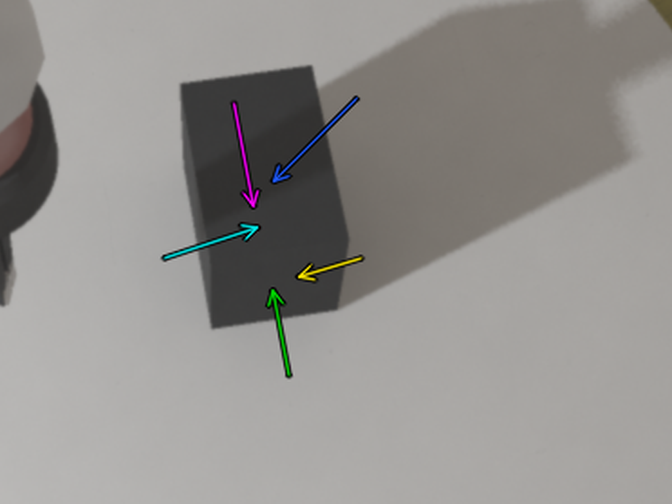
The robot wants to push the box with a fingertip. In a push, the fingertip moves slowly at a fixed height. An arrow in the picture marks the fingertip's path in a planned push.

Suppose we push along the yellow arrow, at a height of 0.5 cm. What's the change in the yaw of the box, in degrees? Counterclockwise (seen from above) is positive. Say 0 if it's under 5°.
-22
